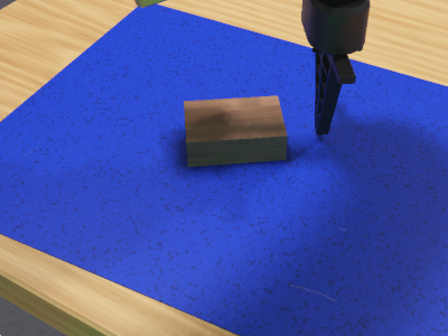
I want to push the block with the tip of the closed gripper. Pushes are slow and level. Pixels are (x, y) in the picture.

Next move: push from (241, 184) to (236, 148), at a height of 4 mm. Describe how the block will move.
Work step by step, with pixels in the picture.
In the picture, it goes mostly up.
The center of mass is at (234, 130). Projected to the push's height, it's at (234, 137).
The push's line passes through the center of mass.
Pushing up, through the center of mass, slides it with almost no turn.
Answer: It slides along with almost no turn.
